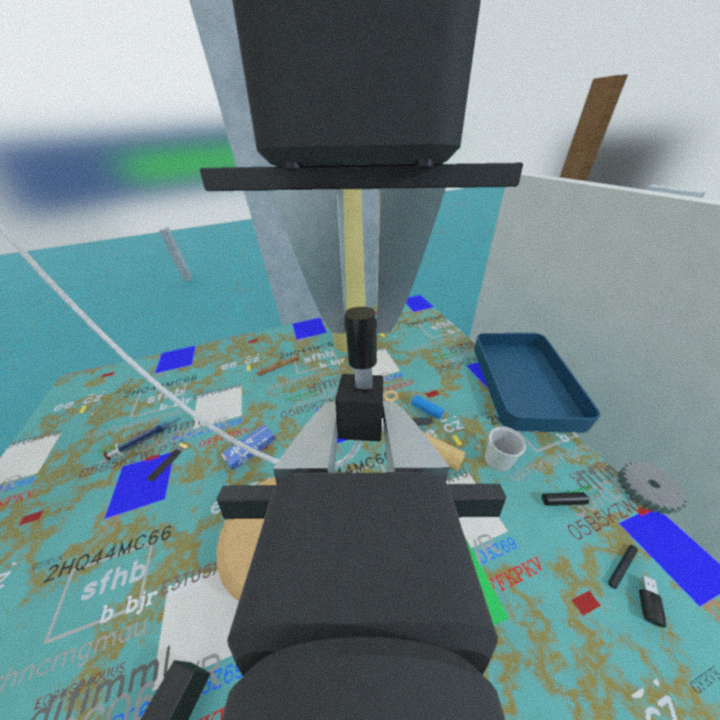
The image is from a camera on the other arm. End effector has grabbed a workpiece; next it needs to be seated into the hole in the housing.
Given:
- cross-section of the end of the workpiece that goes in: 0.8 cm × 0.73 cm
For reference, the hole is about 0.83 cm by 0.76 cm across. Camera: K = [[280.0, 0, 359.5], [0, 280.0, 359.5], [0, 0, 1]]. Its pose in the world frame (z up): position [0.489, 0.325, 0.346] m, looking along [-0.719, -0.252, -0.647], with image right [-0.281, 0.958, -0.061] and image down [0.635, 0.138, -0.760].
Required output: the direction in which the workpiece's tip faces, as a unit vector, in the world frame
[0.16, 0.03, -0.99]
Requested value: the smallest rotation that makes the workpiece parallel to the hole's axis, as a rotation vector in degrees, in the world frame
[-2, 0, 0]
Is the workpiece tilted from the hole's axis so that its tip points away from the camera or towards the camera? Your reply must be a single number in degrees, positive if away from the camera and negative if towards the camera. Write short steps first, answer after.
Tip at (363, 384)
30 mm back along its center line: (360, 321)
If it were straight, that would be at (363, 321)
The difference has a component of 0.1 px away from the camera
At about 1.01 px/mm, that's 0.1 / 1.01 = 0.1 mm
Its tail end leans asin(0.1 / 30) = 0° that way
Final answer: 0
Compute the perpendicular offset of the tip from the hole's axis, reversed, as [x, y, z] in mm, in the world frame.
[-0.3, -1.6, -0.1]
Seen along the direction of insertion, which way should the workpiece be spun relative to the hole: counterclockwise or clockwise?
It should be spun clockwise.
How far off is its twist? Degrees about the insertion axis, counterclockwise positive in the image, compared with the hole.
+8
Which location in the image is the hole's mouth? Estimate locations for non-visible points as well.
(360, 386)
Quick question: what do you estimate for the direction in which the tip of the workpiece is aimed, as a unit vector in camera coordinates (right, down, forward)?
[0.05, 0.86, 0.51]
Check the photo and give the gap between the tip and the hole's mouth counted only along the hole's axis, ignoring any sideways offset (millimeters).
2.1 mm
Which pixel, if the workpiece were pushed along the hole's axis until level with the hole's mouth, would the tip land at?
(363, 387)
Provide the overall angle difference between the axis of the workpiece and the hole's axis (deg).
2°
